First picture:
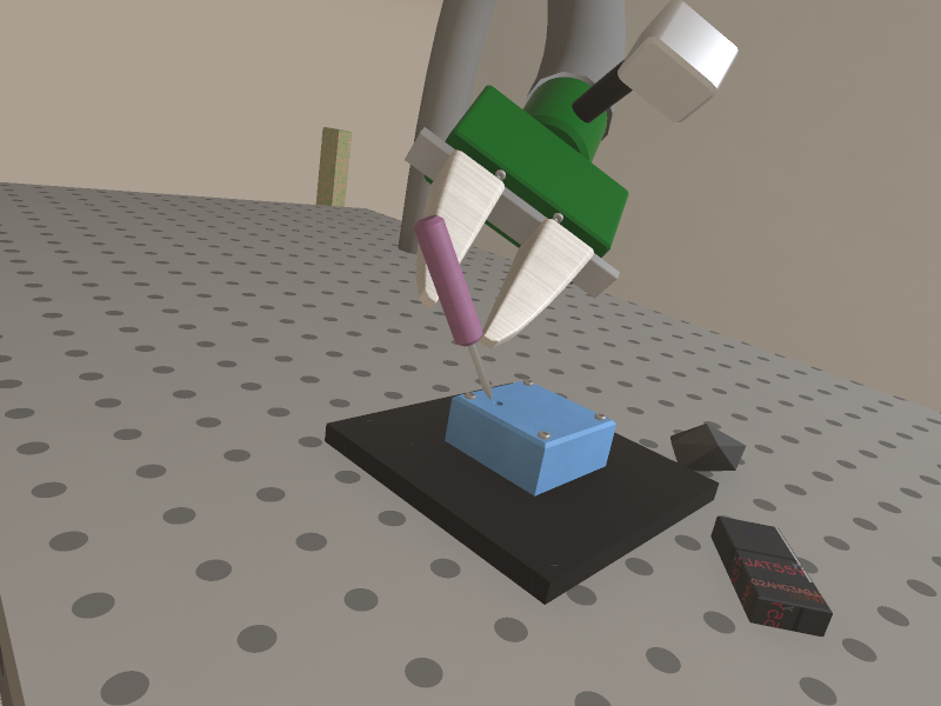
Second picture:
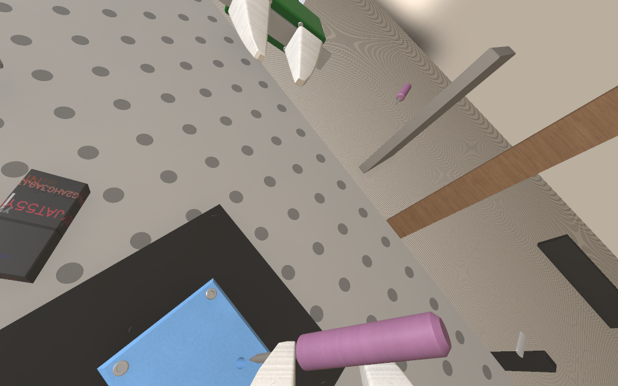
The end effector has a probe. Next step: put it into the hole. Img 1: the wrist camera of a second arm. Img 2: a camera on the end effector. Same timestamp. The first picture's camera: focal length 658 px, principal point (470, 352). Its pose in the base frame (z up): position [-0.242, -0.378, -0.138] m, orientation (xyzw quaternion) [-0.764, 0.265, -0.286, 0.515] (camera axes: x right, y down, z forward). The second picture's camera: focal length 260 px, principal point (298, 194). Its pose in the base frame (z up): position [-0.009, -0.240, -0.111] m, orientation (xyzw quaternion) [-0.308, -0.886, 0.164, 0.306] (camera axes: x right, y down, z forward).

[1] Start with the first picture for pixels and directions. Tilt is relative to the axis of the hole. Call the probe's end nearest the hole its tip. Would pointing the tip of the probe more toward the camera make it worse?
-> No

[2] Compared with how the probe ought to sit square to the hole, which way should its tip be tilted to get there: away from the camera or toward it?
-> Toward it

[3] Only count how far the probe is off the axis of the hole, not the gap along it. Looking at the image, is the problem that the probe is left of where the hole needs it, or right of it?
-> It's left of it.

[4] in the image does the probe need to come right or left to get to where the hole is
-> right

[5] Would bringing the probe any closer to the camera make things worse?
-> Yes
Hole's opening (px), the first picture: (498, 403)
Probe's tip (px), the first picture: (491, 400)
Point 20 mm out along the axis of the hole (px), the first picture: (506, 360)
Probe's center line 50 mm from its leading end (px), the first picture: (453, 295)
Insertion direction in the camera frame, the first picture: [-0.16, 0.94, 0.31]
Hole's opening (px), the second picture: (240, 363)
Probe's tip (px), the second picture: (249, 359)
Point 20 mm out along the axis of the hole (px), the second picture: (254, 363)
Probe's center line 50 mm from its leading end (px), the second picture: (349, 345)
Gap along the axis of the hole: 1 mm
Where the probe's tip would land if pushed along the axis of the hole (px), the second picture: (248, 359)
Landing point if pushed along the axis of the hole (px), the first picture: (490, 403)

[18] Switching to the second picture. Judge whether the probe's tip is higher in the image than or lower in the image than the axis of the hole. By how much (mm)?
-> Higher, 1 mm

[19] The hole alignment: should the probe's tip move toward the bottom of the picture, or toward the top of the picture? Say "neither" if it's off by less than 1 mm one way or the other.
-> Down
